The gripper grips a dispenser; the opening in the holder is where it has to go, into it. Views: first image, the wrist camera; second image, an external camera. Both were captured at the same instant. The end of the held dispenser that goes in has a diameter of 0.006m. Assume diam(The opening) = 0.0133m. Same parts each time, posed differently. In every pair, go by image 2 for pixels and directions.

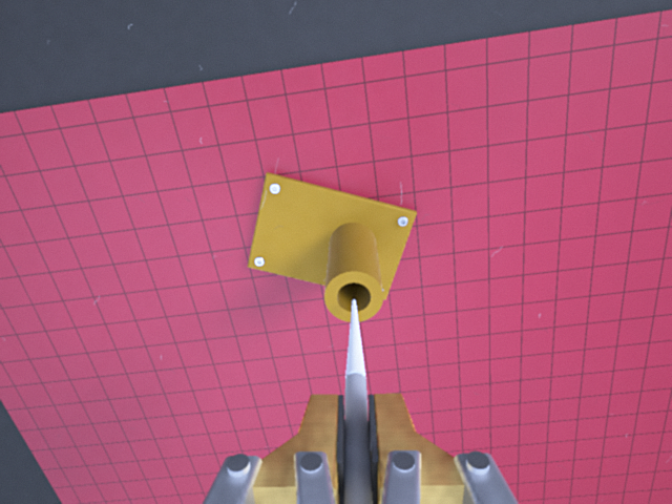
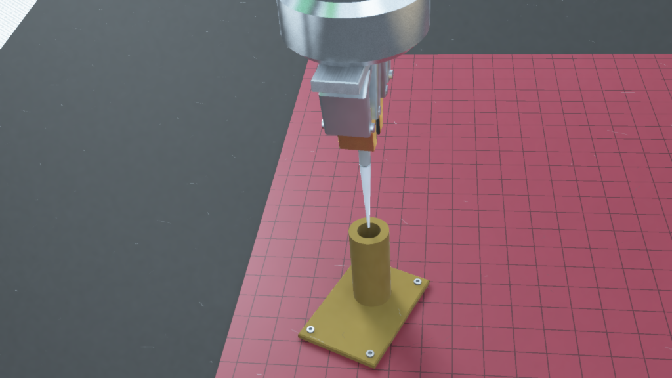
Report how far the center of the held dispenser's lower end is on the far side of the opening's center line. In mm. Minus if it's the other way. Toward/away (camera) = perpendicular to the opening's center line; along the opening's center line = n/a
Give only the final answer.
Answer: 0

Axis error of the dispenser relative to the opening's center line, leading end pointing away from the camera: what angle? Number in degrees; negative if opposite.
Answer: 0
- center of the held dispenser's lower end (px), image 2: (368, 226)
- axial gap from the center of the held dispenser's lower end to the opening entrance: 3 mm

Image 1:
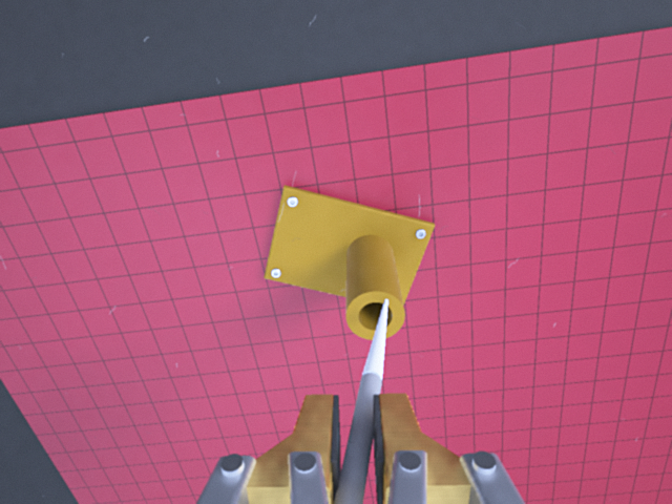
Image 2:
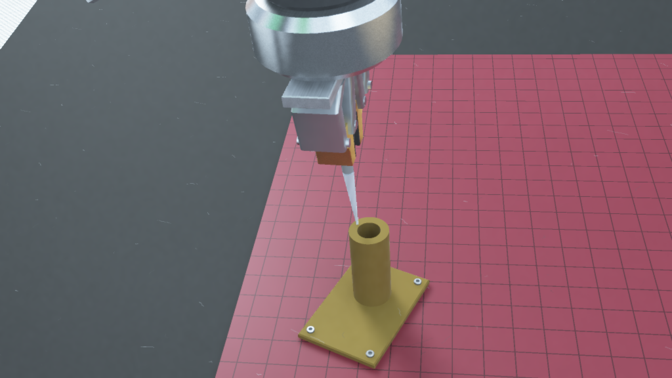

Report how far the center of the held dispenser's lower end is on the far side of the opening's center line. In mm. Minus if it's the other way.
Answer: 6

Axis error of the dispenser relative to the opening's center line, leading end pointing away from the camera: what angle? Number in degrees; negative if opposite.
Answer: 9
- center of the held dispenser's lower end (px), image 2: (357, 223)
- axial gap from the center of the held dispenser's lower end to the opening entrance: 0 mm
